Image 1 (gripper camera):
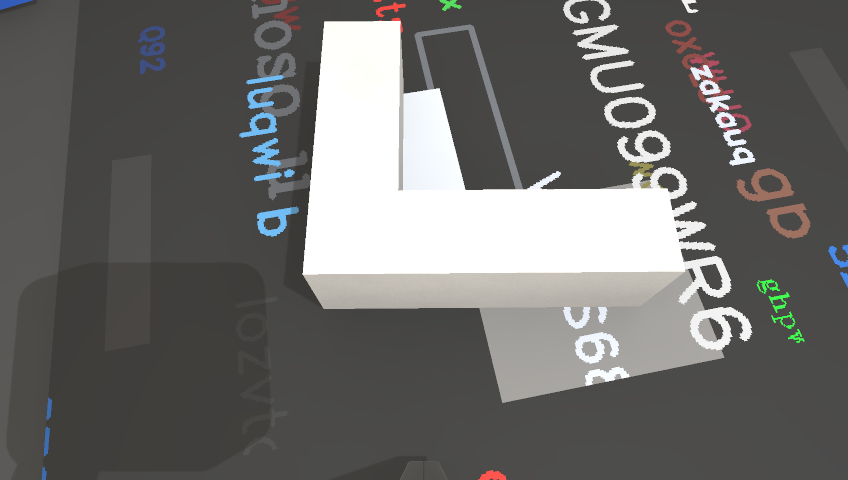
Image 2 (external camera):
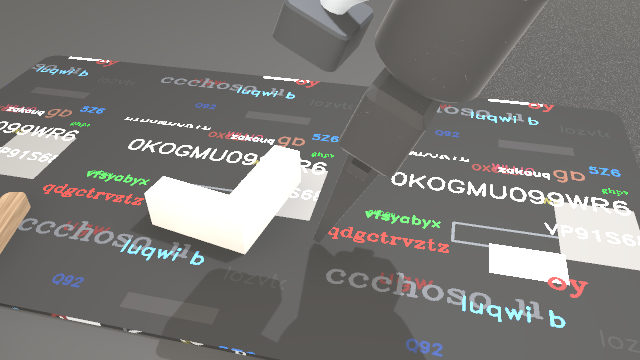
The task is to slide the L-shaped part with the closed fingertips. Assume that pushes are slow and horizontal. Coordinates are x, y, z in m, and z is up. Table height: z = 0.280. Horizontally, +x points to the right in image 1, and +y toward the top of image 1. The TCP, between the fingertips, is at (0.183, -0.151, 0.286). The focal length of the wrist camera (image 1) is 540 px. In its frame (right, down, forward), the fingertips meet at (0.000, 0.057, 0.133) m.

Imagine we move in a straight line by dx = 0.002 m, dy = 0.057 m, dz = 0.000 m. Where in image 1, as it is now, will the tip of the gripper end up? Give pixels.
(431, 254)

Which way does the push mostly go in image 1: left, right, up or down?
up

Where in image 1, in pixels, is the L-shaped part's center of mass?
(435, 202)

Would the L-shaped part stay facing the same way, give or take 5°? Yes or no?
Yes

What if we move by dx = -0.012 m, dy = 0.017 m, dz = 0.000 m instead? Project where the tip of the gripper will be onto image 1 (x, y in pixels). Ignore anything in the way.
(377, 397)
